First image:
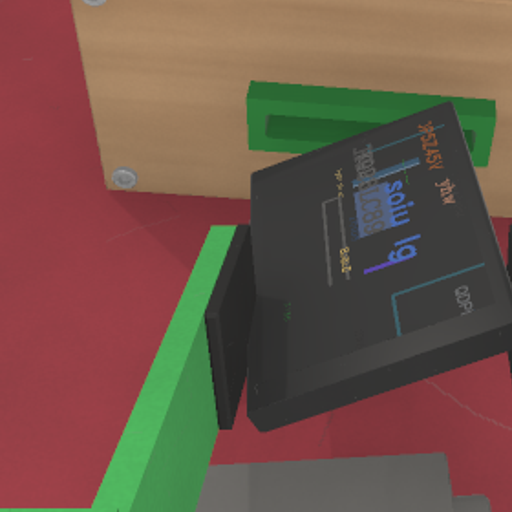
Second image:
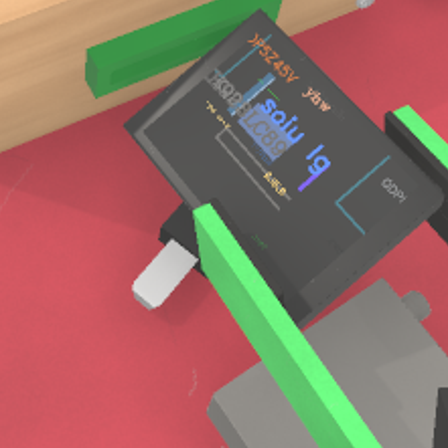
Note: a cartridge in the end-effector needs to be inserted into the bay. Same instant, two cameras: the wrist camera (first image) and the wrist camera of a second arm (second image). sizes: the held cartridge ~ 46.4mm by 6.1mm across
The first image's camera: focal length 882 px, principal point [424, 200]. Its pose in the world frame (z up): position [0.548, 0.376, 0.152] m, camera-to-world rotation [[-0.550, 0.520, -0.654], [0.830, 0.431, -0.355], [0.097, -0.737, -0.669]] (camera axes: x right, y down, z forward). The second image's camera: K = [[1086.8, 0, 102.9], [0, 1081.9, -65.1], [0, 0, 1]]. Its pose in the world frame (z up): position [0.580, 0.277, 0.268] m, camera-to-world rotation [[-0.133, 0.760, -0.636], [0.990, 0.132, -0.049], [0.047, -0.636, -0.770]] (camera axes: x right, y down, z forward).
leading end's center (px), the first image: [354, 147]
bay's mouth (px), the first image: [370, 134]
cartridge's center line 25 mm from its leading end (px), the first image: [364, 221]
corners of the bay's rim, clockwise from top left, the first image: [264, 114], [477, 130], [473, 153], [265, 137]
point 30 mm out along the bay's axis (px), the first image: [364, 227]
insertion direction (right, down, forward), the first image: [0.00, -0.67, 0.74]
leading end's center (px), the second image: [194, 70]
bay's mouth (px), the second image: [190, 47]
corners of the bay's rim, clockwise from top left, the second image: [111, 71], [268, 10], [264, 24], [109, 85]
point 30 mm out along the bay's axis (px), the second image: [249, 139]
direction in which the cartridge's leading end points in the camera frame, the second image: [-0.56, -0.61, 0.57]
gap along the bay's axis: 8 mm
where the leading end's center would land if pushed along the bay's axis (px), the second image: [180, 47]
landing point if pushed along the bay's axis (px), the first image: [356, 126]

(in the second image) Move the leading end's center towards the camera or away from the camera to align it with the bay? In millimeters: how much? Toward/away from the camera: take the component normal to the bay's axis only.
3 mm away

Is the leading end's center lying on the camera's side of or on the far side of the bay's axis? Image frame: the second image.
camera's side

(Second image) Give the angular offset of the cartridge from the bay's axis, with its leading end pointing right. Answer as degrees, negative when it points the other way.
-9

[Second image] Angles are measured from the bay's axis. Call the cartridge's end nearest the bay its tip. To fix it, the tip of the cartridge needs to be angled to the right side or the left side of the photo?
It needs to be angled to the right side.

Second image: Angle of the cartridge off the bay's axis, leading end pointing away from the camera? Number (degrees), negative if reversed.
1

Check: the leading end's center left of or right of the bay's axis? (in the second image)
left

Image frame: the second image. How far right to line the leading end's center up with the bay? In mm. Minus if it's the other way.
2

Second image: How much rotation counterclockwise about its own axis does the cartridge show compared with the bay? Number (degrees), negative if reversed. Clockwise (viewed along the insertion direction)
24

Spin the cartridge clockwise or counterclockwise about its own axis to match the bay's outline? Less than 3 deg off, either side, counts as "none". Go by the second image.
clockwise

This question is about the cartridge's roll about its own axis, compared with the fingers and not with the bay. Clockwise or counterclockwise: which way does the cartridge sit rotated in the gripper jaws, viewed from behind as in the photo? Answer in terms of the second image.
Counterclockwise

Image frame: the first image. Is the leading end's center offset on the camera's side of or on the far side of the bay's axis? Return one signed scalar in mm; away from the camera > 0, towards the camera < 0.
-2
